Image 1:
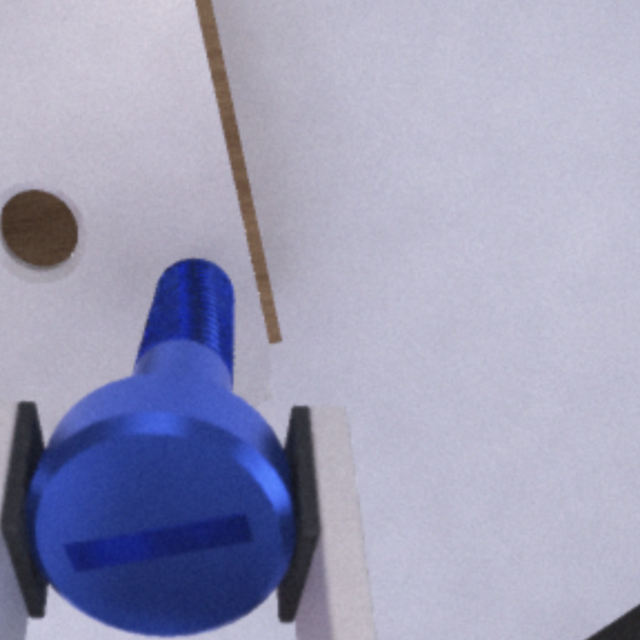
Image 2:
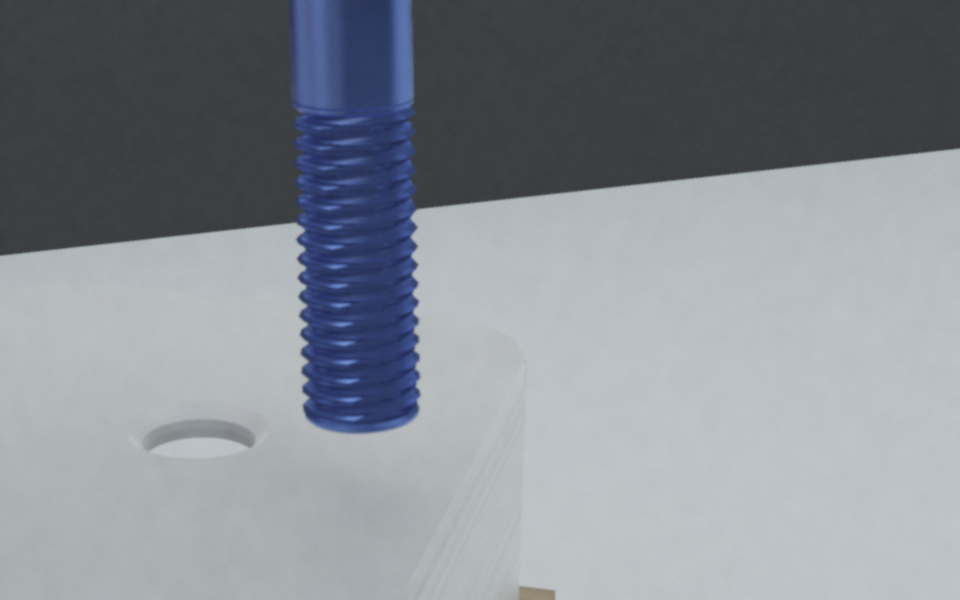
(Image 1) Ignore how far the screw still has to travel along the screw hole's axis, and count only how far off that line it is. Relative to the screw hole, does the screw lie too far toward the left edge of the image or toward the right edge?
It lies too far toward the right edge.

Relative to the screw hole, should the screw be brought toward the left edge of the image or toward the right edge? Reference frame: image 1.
It should be brought toward the left edge.

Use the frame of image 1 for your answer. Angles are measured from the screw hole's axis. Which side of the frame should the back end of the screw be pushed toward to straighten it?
Right

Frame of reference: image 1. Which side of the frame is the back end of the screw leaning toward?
Left

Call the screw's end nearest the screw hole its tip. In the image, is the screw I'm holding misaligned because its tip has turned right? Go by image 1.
Yes
